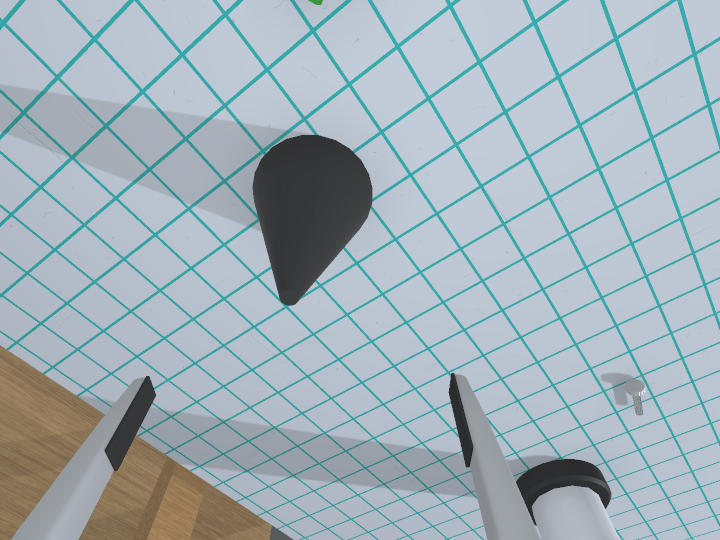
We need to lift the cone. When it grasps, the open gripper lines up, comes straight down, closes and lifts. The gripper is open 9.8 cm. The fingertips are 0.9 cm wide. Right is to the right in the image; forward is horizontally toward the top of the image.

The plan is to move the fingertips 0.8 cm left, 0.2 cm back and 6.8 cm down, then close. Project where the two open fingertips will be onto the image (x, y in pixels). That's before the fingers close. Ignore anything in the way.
(195, 278) and (406, 276)

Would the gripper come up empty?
No.

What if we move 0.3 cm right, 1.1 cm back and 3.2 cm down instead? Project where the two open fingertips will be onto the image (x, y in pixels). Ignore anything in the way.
(199, 346) and (441, 344)

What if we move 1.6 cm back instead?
(164, 418) and (444, 415)
